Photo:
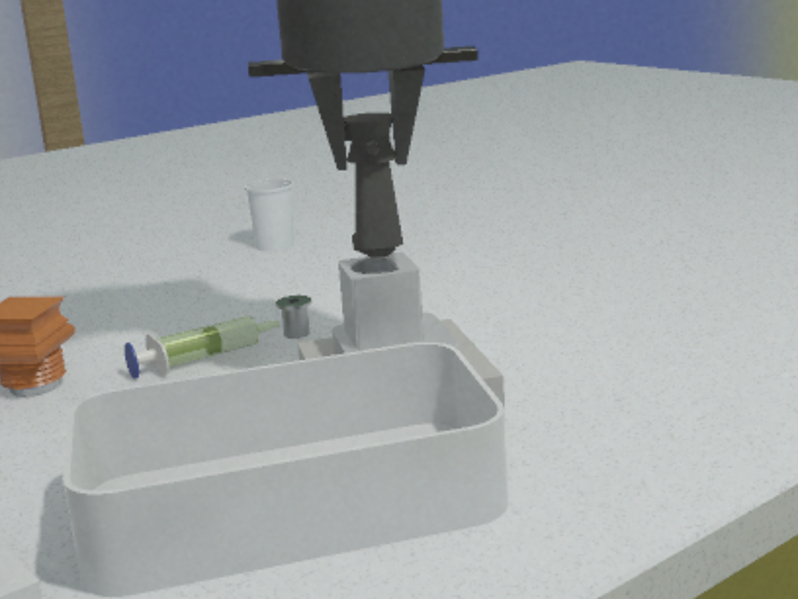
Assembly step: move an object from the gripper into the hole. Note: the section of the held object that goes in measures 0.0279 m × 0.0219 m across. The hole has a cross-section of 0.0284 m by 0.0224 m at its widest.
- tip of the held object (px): (379, 254)
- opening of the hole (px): (378, 265)
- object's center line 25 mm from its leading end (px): (376, 208)
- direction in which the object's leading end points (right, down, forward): [0.06, 0.95, 0.29]
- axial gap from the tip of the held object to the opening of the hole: 3.8 mm
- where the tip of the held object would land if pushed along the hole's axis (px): (380, 261)

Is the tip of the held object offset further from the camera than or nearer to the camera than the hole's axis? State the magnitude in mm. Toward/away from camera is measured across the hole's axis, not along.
Can't tell exactly from this view: probably between 4.0 mm further and 19.0 mm further. I'd look again from closer, or from another side.

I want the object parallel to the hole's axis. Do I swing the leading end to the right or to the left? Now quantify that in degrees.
0.3° left
